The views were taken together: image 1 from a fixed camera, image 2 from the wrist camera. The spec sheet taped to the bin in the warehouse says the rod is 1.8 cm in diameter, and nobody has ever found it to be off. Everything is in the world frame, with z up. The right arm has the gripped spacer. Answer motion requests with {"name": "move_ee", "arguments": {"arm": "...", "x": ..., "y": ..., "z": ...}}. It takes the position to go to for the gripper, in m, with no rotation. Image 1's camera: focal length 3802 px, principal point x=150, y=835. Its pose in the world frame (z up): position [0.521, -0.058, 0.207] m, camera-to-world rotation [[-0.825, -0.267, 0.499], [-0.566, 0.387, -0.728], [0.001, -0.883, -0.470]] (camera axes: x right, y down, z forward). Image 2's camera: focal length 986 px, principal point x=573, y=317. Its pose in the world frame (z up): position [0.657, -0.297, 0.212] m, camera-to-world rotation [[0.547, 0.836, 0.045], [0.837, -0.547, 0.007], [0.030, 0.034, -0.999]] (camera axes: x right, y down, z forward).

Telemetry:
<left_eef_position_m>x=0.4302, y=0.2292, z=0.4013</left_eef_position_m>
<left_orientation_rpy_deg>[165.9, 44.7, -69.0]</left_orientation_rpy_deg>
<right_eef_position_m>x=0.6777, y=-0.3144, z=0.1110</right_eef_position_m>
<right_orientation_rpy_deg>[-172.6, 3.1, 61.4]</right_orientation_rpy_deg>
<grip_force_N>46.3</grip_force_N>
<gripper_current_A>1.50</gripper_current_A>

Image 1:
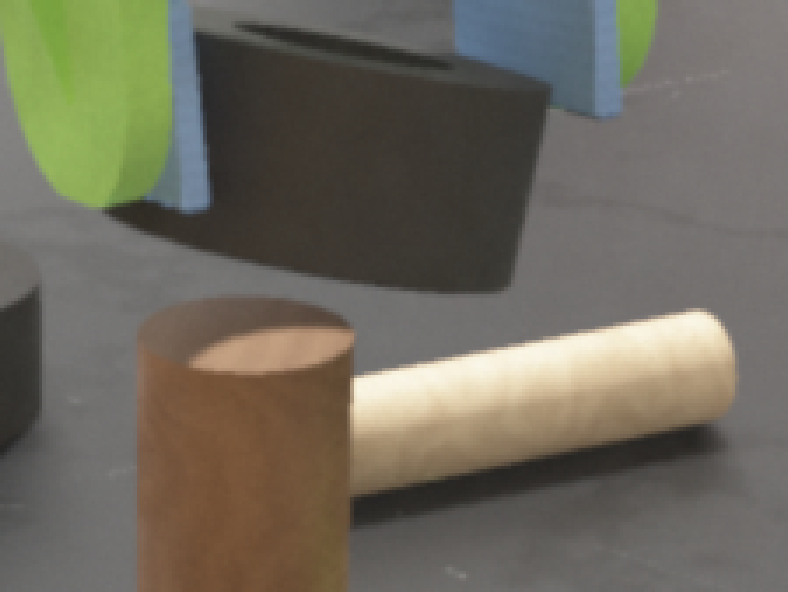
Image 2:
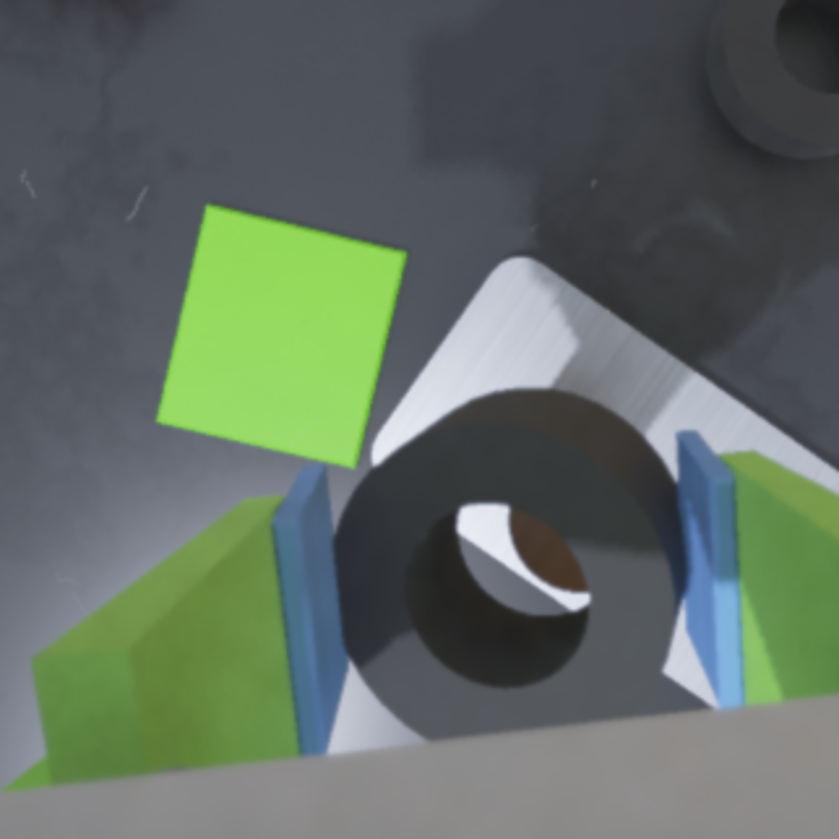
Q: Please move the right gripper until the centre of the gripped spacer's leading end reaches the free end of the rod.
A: {"name": "move_ee", "arguments": {"arm": "right", "x": 0.6804, "y": -0.3098, "z": 0.1042}}
